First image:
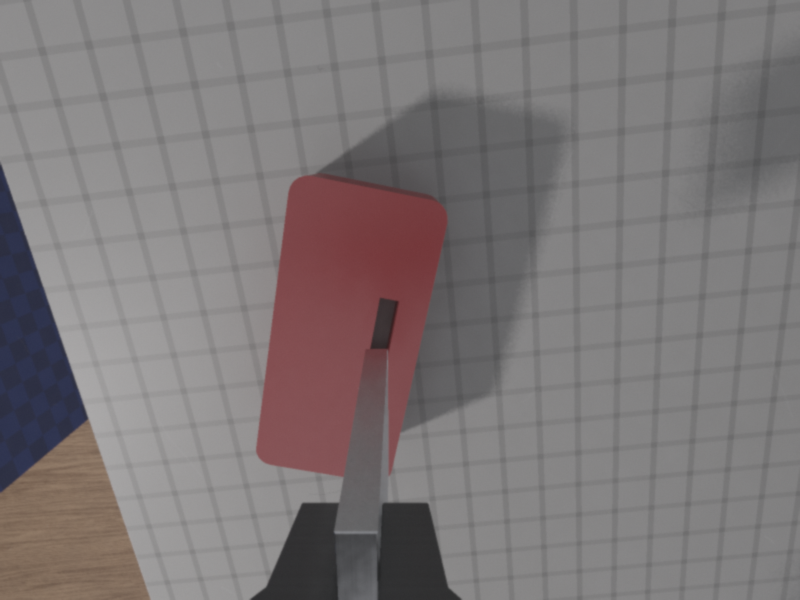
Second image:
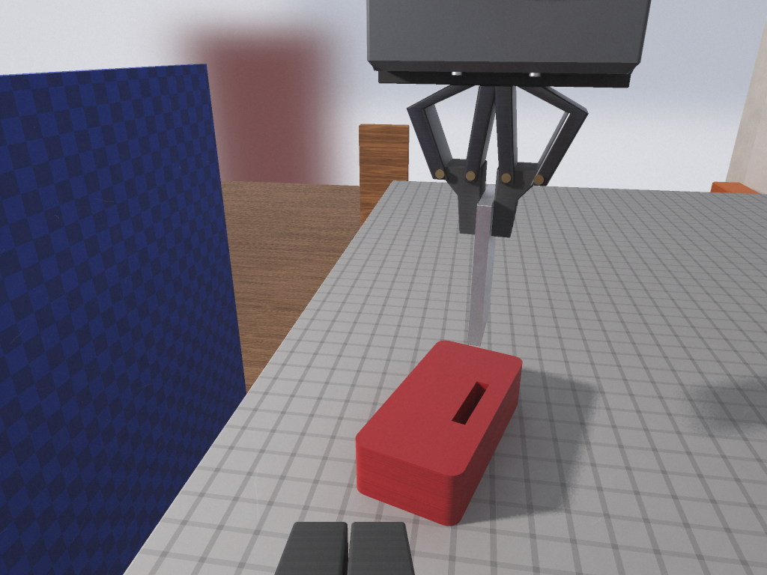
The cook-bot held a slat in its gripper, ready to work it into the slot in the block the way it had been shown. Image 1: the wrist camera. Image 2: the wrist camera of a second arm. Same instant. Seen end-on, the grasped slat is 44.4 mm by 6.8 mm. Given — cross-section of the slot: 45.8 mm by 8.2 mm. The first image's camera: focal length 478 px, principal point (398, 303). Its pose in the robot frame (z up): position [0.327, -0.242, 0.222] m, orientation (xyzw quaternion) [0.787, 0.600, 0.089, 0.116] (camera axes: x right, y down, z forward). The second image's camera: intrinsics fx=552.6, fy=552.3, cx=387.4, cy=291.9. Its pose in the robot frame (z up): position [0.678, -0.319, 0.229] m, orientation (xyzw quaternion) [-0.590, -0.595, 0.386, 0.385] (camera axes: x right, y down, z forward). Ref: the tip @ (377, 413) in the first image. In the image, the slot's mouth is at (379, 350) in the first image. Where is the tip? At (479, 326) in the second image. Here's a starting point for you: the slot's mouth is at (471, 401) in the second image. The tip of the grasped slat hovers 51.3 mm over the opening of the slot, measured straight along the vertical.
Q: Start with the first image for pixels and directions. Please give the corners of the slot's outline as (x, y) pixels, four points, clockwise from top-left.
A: (379, 297), (399, 301), (379, 399), (360, 396)
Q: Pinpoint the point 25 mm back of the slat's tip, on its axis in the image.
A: (373, 459)
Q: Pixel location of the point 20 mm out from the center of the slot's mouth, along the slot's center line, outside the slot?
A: (377, 370)
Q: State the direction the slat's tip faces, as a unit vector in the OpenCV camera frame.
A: [0.00, -0.29, 0.96]
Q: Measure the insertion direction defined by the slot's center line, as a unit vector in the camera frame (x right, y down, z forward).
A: [0.00, -0.29, 0.96]
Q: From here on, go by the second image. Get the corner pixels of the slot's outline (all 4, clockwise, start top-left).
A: (476, 381), (489, 384), (465, 424), (451, 420)
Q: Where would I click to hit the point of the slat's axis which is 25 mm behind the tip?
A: (482, 286)
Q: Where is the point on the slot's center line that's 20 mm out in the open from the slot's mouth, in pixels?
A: (473, 373)
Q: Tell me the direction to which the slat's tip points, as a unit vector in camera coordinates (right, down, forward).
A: [0.00, 0.91, 0.41]
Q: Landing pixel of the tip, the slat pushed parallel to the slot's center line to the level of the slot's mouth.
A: (473, 402)
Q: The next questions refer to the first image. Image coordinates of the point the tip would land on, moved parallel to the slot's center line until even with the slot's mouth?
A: (382, 351)
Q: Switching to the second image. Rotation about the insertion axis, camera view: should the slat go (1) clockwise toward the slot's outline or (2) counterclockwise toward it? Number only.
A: 1
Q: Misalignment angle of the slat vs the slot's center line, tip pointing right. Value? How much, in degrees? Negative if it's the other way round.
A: 0.0
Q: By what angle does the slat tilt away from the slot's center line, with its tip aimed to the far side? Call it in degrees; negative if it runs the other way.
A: 0.0
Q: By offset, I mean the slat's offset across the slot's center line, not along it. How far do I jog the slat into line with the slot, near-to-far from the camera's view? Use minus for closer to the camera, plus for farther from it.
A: +0.7 mm
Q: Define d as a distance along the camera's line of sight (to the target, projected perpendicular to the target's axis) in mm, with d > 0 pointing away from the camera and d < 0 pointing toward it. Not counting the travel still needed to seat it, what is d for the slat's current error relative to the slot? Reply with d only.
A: -0.7
